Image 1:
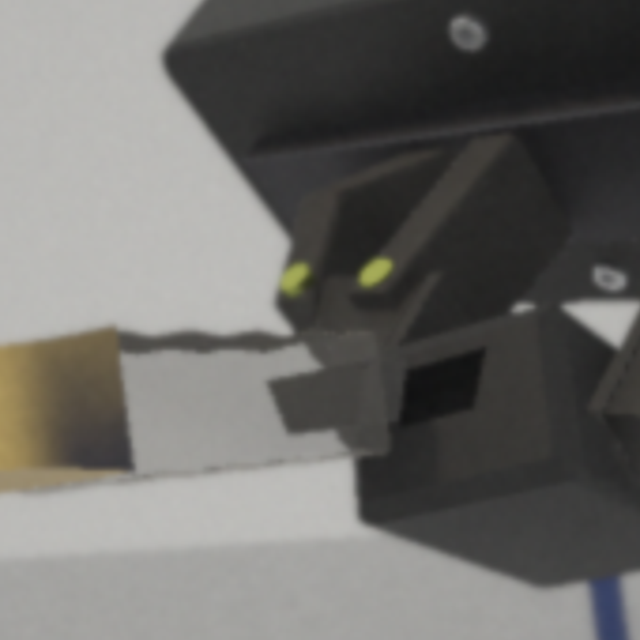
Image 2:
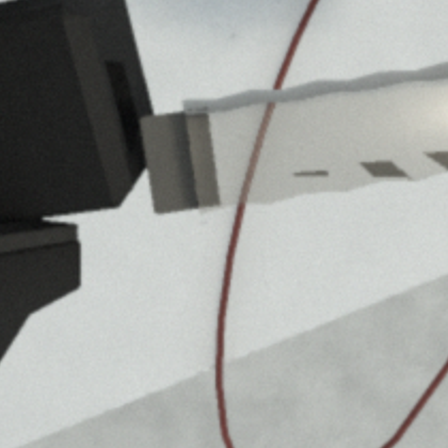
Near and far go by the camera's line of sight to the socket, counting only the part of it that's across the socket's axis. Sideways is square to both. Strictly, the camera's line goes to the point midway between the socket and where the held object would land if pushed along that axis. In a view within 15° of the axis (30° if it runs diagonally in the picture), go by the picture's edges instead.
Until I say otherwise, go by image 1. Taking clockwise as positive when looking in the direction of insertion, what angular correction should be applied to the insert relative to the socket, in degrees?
-6°

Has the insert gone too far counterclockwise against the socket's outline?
No

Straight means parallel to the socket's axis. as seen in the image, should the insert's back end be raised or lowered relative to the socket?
it should be raised.

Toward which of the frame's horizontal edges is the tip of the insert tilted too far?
Toward the top edge

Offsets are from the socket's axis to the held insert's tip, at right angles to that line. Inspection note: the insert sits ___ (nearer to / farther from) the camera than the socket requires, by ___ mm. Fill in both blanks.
Farther from, 7.2 mm

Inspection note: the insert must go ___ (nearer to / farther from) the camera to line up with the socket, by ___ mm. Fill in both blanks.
Nearer to, 7.2 mm

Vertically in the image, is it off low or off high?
Low
